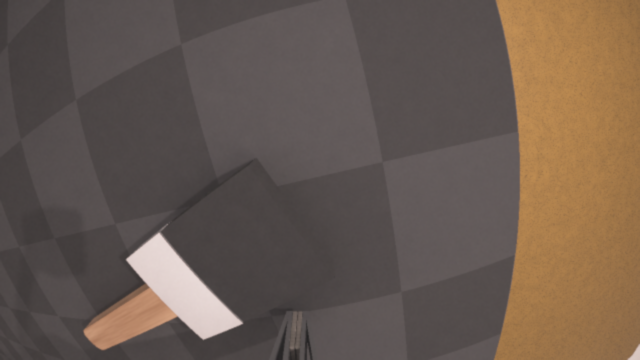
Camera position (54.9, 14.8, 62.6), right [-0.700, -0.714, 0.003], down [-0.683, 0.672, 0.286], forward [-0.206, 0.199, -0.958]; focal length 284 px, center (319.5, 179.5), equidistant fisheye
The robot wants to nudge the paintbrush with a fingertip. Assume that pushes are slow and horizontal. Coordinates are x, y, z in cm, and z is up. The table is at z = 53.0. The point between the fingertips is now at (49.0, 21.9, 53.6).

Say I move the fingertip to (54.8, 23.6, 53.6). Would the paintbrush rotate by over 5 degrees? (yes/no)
yes

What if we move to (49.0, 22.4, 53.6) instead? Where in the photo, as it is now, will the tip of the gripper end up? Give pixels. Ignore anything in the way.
(291, 327)

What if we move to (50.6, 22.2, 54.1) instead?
(265, 314)
